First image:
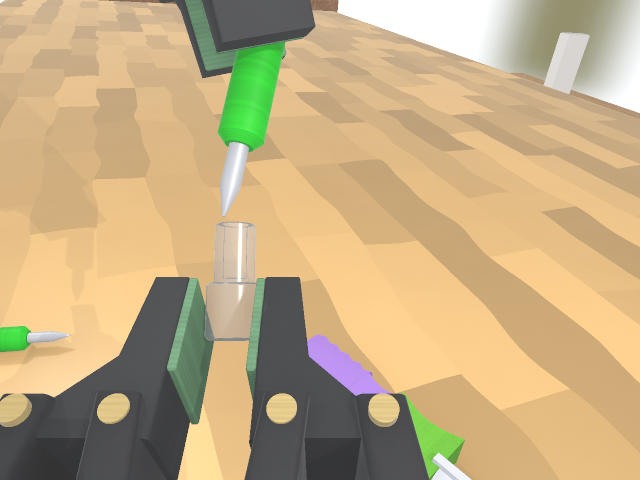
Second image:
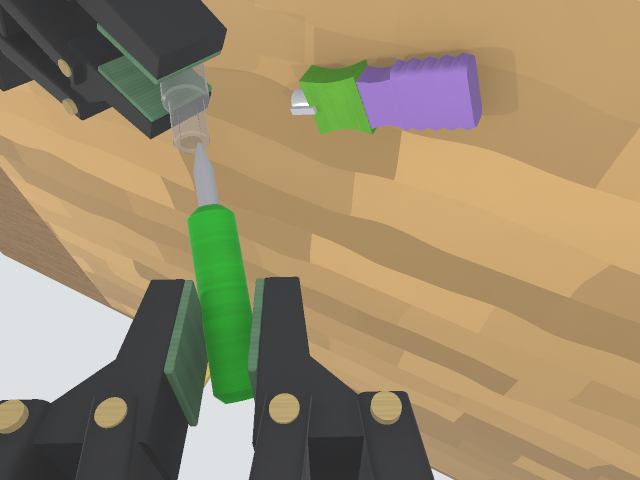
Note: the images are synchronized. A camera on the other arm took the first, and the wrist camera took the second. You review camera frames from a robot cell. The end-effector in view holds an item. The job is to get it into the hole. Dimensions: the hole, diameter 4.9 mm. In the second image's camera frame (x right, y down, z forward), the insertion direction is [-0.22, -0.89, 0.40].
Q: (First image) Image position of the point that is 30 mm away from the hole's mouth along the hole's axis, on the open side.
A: (239, 91)
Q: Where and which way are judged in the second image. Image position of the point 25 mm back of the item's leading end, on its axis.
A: (215, 246)
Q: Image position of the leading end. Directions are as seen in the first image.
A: (223, 216)
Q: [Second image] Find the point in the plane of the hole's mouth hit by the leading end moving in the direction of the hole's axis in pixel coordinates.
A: (197, 136)
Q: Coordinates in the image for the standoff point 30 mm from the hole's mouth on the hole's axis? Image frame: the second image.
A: (207, 258)
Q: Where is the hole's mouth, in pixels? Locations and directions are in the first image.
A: (235, 224)
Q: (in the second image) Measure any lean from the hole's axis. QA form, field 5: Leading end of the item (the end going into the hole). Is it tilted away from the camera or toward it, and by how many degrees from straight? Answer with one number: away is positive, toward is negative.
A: -11°
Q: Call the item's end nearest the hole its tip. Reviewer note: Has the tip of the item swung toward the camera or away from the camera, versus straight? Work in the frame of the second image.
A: The tip has swung 11° toward the camera.
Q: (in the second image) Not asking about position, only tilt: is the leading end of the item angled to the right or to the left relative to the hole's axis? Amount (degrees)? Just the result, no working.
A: 1 deg left
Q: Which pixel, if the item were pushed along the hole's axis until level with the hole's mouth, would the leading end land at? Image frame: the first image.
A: (223, 225)
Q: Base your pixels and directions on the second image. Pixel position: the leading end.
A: (198, 143)
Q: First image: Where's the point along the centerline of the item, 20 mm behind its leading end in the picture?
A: (242, 131)
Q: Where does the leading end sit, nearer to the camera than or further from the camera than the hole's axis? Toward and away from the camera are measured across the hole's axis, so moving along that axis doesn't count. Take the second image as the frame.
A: nearer
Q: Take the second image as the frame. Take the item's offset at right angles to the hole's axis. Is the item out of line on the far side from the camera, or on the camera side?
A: On the camera side, 3 mm.
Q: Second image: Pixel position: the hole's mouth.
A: (191, 143)
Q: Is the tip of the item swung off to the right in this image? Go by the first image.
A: No.
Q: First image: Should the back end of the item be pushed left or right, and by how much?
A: Left, 10°
